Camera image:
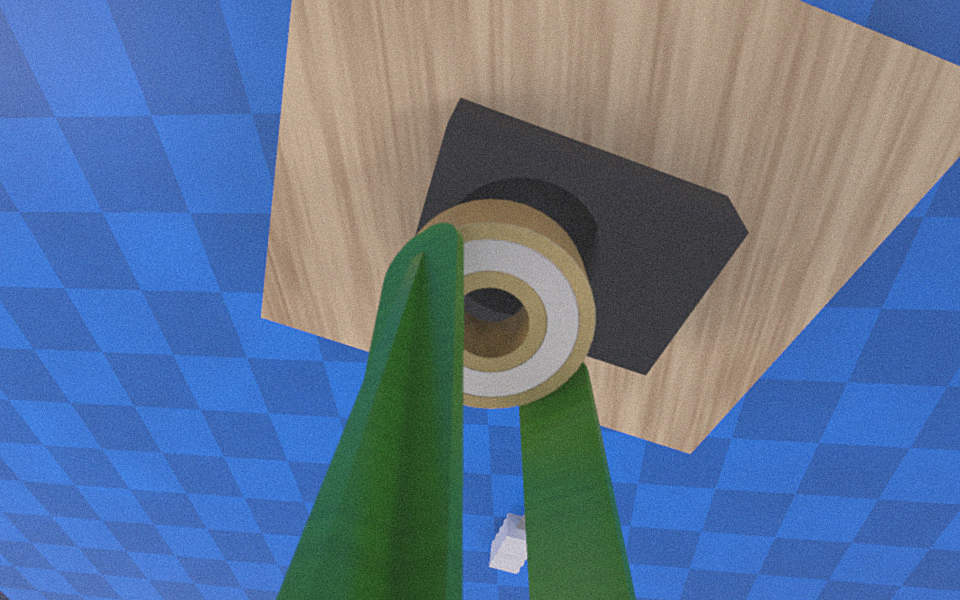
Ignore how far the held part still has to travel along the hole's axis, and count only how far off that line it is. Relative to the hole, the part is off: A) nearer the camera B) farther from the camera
A
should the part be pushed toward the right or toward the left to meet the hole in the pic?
toward the right
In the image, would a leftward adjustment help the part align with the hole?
No
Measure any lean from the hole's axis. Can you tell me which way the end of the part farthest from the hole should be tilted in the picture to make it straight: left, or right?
Left
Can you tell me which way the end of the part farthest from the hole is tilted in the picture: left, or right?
Right
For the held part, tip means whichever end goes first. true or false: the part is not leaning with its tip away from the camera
false
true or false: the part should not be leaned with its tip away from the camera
true
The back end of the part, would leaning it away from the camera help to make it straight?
Yes
